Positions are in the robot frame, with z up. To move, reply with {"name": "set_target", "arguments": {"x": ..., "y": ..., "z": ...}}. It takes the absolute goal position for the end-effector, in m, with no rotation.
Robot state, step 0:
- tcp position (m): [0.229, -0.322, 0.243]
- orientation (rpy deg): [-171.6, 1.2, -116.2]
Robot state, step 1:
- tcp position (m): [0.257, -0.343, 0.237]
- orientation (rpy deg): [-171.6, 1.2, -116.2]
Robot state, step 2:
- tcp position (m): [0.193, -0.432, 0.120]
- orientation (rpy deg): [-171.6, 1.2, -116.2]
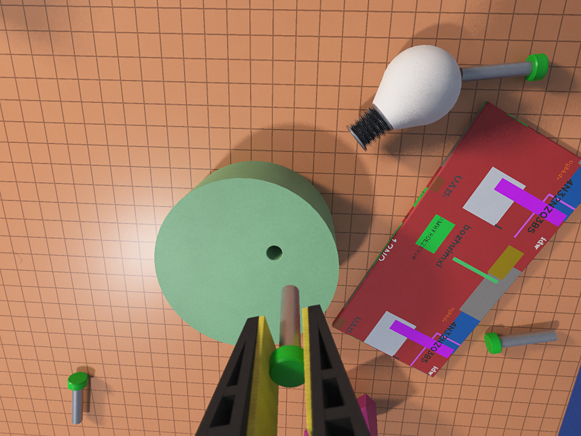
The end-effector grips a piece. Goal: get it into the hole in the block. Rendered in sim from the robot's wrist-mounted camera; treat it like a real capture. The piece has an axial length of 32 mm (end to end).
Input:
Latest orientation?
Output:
[-171.6, 1.2, -116.2]

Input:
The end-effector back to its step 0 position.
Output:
{"name": "set_target", "arguments": {"x": 0.229, "y": -0.322, "z": 0.243}}

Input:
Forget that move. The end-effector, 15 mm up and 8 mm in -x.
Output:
{"name": "set_target", "arguments": {"x": 0.185, "y": -0.432, "z": 0.135}}
